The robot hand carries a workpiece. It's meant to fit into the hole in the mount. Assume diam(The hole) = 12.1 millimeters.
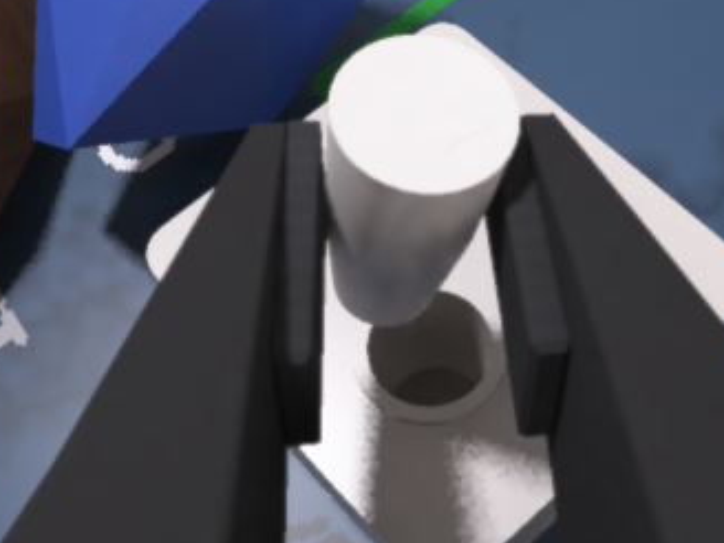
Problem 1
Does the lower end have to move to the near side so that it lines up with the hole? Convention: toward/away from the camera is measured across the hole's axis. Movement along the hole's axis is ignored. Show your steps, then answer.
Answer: Lower end at (383, 279), hole at (429, 346)
Gap along the axis ≈ 14.2 mm
Pushed straight in, it lands at (394, 337)
Its miss has a component of 14.2 px to the far side
Scale that way ≈ 9.69 px/mm
Offset = 14.2 / 9.69 = 1.5 mm
Answer: yes
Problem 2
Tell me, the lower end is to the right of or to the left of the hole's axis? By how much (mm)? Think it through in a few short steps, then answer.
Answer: Lower end at (383, 279), hole at (429, 346)
Gap along the axis ≈ 14.2 mm
Pushed straight in, it lands at (394, 337)
Its miss has a component of 32.9 px left
Scale that way ≈ 10.48 px/mm
Offset = 32.9 / 10.48 = 3.1 mm
Answer: 3.1 mm left
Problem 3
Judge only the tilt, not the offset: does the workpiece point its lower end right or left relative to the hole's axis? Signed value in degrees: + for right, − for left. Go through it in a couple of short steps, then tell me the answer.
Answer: Lower end at (383, 279)
20 mm back along its center line: (415, 151)
If it were straight, that would be at (361, 159)
The difference has a component of 54.6 px right
At about 15.17 px/mm, that's 54.6 / 15.17 = 3.6 mm
Its top leans asin(3.6 / 20) = 10° that way, so its lower end points left
Answer: -10
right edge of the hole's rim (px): (491, 336)
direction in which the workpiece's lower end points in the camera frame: [-0.08, 0.63, 0.77]
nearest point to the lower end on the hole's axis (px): (423, 290)
